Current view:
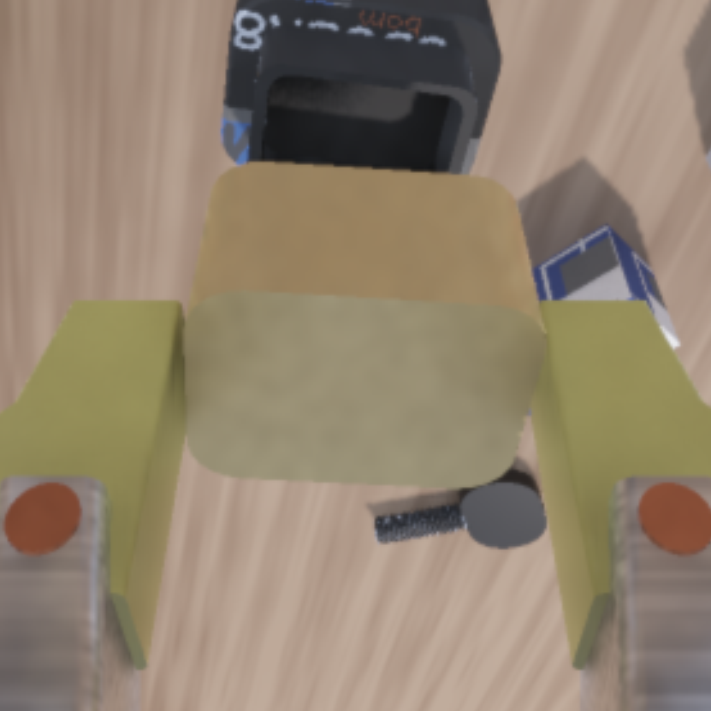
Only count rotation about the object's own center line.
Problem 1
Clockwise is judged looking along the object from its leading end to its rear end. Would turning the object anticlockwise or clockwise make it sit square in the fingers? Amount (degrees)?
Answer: Clockwise, 5 degrees
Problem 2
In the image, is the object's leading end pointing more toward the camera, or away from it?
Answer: Away
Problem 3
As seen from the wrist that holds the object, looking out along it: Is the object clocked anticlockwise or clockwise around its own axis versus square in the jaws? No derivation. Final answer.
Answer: Clockwise
